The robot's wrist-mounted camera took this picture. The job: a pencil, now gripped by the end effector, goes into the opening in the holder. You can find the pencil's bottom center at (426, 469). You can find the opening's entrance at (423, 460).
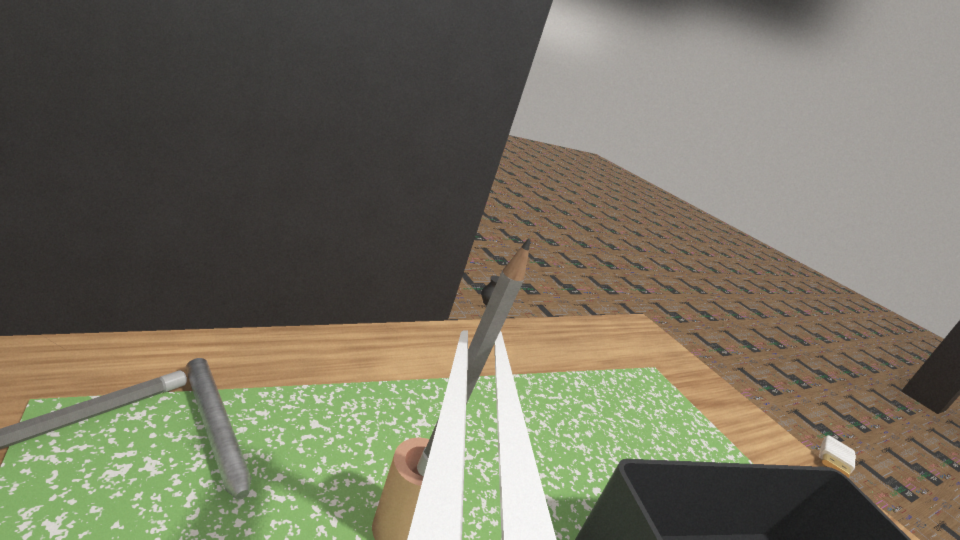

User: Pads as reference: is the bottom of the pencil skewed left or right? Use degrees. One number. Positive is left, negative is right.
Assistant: 19

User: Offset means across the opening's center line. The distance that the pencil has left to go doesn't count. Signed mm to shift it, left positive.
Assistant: 2.2 mm

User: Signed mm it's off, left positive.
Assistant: -2.2 mm

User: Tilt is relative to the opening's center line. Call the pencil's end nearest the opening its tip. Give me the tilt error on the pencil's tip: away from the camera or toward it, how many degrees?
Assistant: Away from the camera, 5°

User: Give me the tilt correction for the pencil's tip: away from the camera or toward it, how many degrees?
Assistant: Toward the camera, 5°
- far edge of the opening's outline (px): (428, 447)
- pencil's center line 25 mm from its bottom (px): (444, 428)
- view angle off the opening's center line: 44°
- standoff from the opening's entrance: 2.8 mm

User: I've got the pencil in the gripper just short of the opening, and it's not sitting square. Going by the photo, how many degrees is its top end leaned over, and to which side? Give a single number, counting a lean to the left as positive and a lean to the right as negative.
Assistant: -3°

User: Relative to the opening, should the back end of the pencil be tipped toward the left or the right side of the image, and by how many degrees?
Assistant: Toward the left side, 3 degrees
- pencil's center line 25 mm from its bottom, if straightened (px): (442, 423)

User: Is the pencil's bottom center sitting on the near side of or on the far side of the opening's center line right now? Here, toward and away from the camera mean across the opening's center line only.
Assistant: near side

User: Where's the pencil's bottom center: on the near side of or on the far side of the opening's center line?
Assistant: near side
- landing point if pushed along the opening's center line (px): (424, 474)
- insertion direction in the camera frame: [-0.30, 0.87, 0.40]
